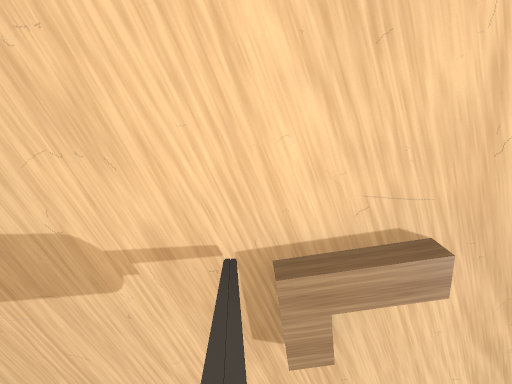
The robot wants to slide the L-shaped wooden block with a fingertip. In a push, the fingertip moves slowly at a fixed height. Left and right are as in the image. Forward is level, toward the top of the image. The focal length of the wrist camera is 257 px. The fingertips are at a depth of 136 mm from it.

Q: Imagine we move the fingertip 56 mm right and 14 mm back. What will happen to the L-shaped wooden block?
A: It slides, and turns clockwise by about 10° (seen from above).
